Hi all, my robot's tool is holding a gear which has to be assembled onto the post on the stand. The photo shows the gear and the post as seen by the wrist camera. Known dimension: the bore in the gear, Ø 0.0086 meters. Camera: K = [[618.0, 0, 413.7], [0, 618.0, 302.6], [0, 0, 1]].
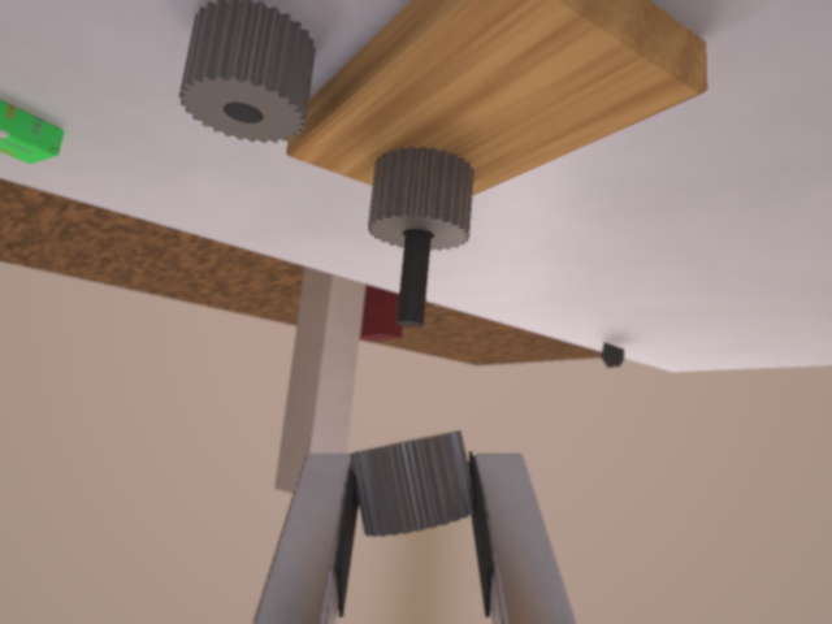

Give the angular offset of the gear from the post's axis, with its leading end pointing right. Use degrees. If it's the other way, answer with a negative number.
-17
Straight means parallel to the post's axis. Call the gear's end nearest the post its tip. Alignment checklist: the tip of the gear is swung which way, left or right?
left
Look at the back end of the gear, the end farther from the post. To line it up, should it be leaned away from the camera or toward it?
Toward it
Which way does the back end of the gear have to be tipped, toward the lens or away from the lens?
Toward the lens
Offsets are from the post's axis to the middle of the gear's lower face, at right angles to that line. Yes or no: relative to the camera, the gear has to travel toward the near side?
No
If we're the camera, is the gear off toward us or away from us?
toward us
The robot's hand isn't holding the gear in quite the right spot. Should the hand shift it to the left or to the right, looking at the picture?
It should shift it to the left.
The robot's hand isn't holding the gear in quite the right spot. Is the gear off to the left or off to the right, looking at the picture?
It's off to the right.
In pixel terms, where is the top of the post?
(410, 324)
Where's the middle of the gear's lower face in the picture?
(405, 441)
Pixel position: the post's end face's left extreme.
(396, 322)
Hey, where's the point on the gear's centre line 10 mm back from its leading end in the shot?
(414, 484)
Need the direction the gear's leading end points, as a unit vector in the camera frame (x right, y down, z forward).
[-0.20, -0.96, 0.19]
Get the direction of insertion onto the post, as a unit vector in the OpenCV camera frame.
[0.09, -0.97, 0.23]
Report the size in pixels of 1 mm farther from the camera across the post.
0.8
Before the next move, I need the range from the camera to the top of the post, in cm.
15.5 cm
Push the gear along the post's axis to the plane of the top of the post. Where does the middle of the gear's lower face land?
(416, 322)
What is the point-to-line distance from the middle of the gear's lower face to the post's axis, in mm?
4
